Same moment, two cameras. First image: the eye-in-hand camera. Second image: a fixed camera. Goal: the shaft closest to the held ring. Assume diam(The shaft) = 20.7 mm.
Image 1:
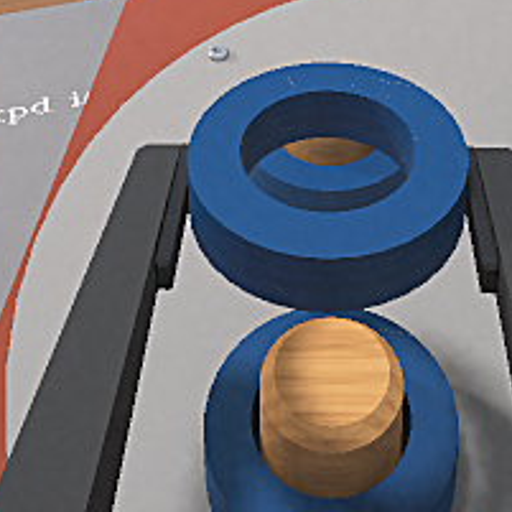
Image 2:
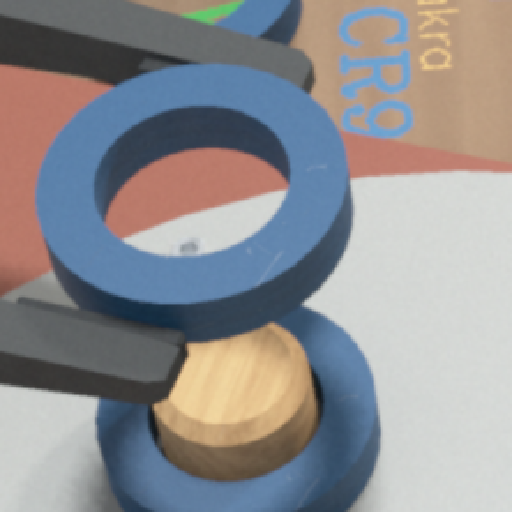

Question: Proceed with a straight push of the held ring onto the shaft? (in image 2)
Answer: Yes. It's lined up and straight, so push it straight on.
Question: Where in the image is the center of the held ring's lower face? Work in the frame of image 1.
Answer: (327, 196)
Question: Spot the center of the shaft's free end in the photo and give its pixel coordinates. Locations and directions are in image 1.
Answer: (331, 369)
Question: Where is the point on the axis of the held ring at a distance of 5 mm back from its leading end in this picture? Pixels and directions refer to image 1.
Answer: (327, 164)
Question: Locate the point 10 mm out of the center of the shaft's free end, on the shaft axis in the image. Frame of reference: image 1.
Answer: (332, 313)
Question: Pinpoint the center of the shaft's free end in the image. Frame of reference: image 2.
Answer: (227, 370)
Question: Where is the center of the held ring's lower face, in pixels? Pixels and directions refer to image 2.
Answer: (201, 221)
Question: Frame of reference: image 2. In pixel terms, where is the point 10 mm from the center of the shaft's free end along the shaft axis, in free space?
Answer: (217, 324)
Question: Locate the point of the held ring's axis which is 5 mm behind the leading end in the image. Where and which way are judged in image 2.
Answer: (195, 195)
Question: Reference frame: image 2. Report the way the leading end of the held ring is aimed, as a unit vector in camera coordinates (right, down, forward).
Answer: [0.04, 0.64, 0.77]
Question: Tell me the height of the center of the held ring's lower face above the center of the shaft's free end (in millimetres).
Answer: 29 mm
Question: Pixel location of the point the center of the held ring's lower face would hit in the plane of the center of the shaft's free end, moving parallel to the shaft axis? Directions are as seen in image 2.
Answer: (232, 365)
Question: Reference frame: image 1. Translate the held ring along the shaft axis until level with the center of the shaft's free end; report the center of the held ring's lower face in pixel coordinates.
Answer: (325, 366)
